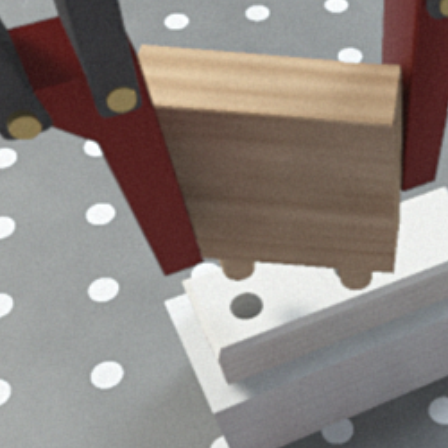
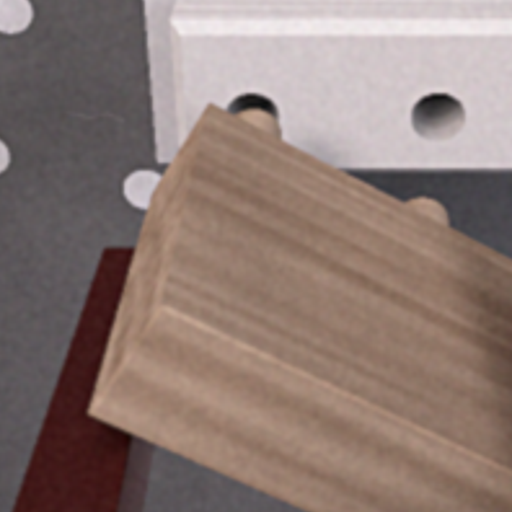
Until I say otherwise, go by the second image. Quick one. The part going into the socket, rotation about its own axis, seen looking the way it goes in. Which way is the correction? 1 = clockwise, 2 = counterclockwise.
2
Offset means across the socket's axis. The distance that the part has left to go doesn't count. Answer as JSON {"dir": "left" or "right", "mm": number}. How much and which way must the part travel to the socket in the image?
{"dir": "right", "mm": 1}
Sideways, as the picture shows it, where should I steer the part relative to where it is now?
Further right
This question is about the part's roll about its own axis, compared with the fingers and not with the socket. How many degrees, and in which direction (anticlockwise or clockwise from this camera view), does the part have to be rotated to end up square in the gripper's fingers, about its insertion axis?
31°, anticlockwise
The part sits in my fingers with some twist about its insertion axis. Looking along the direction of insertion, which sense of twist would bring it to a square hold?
Counterclockwise
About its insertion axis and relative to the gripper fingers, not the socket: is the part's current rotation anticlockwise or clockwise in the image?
clockwise
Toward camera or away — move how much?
5 mm toward the camera.
